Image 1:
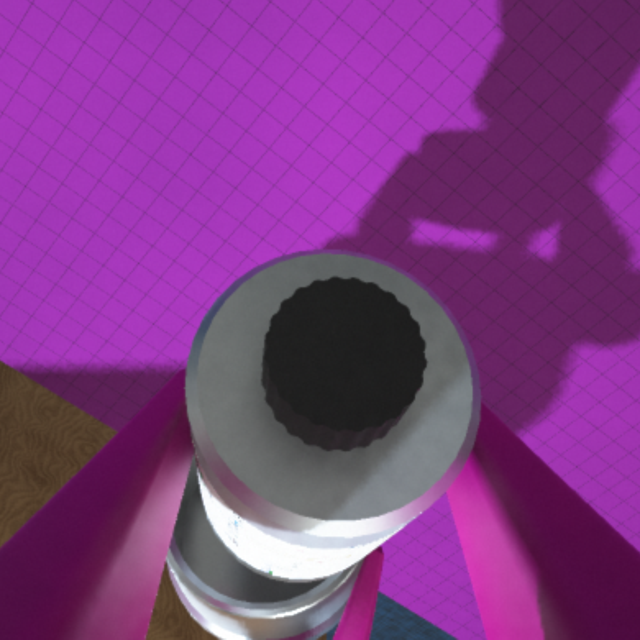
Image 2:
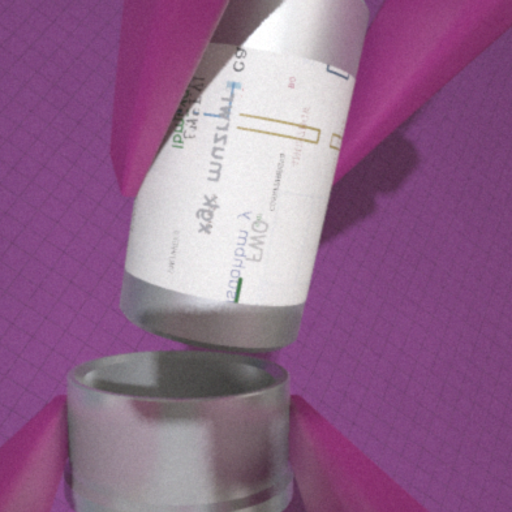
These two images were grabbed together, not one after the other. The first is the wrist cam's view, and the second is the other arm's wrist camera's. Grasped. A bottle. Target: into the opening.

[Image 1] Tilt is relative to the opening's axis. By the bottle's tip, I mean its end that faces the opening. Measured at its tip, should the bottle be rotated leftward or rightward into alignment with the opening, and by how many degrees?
Rightward, 4.4°
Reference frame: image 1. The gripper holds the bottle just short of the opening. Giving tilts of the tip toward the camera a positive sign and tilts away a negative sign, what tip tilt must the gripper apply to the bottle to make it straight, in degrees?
+10.9°
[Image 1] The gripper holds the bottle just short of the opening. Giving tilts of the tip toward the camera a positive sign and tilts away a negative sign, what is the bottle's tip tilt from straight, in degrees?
-10.9°
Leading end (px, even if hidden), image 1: (297, 480)
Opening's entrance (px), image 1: (265, 499)
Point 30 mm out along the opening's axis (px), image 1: (258, 454)
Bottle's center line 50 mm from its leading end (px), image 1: (315, 430)
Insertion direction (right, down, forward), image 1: [0.02, 0.62, 0.78]
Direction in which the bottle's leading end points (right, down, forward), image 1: [-0.08, 0.47, 0.88]
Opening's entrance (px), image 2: (178, 370)
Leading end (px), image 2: (207, 324)
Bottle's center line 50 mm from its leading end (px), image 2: (241, 139)
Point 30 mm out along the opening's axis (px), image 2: (178, 260)
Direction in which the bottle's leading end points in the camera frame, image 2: [-0.16, 0.96, 0.24]
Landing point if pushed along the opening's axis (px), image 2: (206, 367)
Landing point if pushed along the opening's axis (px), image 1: (297, 497)
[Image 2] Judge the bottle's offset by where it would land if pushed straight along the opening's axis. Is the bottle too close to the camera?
No.
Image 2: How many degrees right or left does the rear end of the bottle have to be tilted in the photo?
9.6° left.
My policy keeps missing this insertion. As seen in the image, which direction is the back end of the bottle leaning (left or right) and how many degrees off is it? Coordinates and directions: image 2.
Right, 9.6 degrees
